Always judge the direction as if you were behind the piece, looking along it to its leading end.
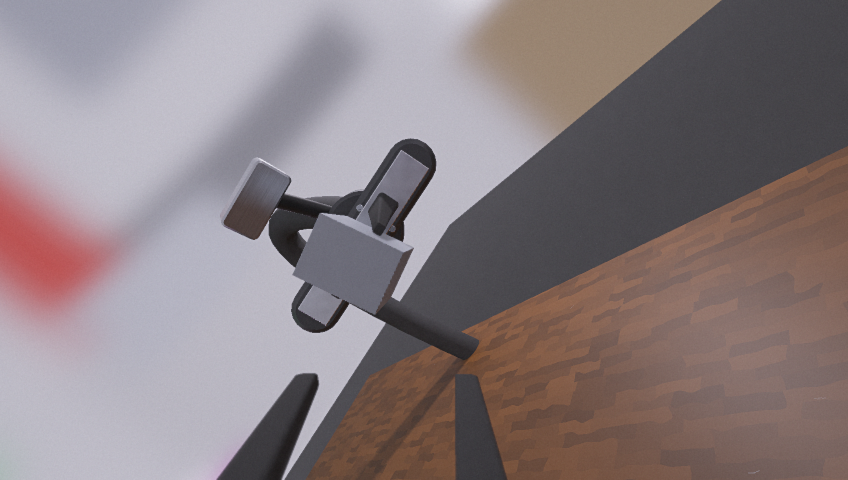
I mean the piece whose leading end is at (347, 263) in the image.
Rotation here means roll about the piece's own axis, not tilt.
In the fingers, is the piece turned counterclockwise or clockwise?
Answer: Clockwise
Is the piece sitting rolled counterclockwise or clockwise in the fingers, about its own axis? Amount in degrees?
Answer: Clockwise, 9°
